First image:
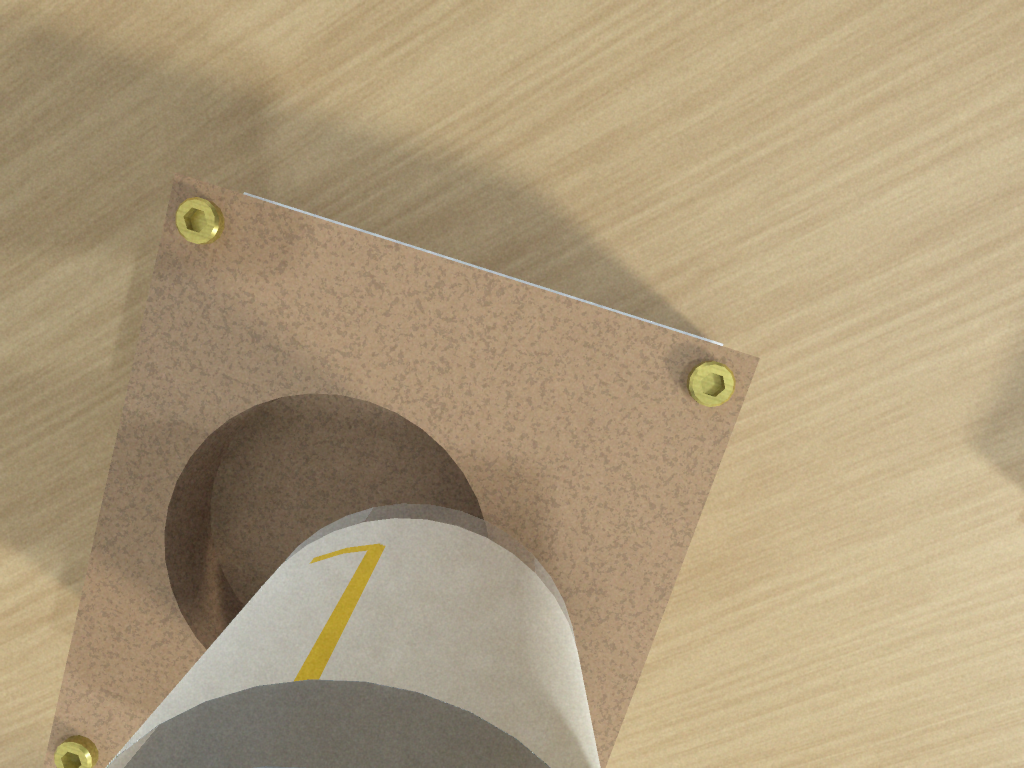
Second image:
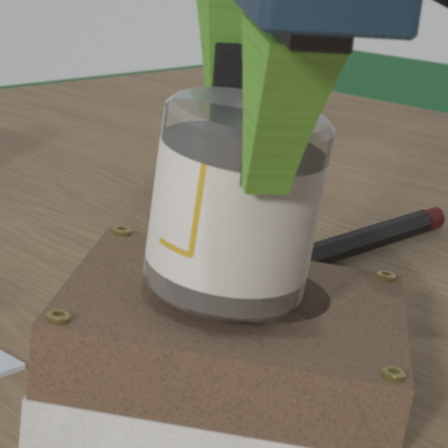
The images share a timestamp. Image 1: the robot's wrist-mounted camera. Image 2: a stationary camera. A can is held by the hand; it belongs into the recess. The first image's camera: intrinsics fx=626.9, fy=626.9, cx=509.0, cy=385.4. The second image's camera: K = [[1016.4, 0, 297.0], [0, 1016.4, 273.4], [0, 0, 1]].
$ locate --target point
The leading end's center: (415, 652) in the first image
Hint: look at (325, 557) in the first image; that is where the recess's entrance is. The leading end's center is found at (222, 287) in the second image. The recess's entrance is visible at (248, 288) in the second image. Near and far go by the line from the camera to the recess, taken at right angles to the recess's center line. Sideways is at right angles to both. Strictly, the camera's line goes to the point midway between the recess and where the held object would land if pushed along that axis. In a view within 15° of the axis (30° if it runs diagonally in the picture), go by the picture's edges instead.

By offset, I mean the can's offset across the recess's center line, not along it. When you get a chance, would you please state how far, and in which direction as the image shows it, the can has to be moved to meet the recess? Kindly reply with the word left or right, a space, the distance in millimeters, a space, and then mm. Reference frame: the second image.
right 7.6 mm
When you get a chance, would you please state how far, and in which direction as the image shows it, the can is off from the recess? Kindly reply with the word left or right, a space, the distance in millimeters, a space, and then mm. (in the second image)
left 7.6 mm
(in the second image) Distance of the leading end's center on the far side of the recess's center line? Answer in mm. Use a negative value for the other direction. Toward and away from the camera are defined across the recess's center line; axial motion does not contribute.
-17.4
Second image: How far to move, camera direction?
17.4 mm away from the camera.
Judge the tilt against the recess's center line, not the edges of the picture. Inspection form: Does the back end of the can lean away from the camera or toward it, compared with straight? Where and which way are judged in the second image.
The back end leans 3° toward the camera.
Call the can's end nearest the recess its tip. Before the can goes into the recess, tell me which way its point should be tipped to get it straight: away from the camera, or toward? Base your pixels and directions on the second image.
Toward
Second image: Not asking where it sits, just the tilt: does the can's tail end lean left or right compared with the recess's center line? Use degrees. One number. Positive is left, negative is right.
-1
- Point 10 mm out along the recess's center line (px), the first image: (299, 586)
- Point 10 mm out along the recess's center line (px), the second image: (253, 258)
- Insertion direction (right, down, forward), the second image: [-0.16, 0.93, 0.34]
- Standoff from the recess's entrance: 6.0 mm
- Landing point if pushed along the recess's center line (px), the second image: (220, 306)
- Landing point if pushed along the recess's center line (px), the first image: (423, 630)
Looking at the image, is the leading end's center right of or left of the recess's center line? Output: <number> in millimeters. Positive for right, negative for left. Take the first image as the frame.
+18.8
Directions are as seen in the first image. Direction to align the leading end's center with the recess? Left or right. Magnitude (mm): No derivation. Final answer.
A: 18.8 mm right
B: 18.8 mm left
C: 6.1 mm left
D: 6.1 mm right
B
